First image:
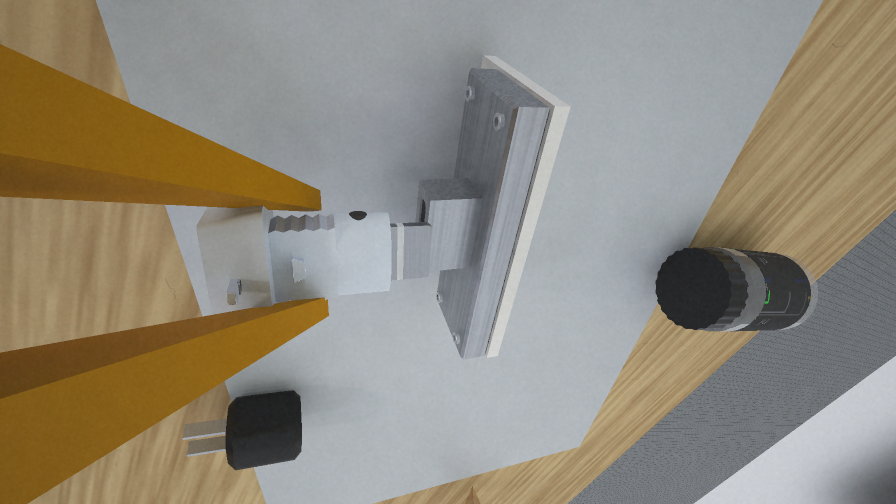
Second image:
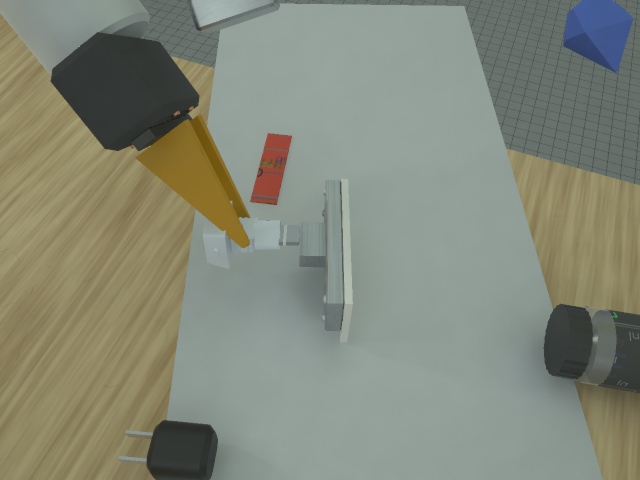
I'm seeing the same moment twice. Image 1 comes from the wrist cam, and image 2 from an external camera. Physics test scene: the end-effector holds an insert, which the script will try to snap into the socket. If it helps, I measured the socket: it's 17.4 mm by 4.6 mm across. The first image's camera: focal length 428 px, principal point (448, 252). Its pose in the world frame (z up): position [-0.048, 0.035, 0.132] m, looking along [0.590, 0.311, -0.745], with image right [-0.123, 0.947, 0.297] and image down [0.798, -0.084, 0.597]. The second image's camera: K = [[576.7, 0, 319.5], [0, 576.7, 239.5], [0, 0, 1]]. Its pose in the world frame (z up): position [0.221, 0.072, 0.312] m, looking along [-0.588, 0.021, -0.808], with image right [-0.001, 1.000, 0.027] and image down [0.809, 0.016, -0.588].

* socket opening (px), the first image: (420, 227)
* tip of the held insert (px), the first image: (429, 249)
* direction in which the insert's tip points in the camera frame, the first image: [0.95, -0.07, 0.30]
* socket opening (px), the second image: (300, 244)
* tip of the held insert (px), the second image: (299, 235)
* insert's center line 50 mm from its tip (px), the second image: (213, 234)
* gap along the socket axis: 0.3 mm
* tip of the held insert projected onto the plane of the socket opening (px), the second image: (299, 235)
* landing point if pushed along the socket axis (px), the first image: (429, 249)
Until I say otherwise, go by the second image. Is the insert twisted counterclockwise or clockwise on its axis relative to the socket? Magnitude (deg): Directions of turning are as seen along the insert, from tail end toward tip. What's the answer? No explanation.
counterclockwise, 13.3°
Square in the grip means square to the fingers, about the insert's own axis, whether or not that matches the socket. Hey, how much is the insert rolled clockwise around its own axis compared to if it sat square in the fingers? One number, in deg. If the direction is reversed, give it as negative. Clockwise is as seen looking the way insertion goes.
23.8
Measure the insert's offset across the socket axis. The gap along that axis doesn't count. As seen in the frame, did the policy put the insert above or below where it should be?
Above
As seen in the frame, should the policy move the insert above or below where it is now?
Below
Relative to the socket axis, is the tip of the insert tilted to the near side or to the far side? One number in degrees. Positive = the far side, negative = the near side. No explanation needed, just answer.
-1.3
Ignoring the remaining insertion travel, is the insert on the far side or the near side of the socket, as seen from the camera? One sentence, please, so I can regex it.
It is on the near side.
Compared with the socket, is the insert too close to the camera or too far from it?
Too close
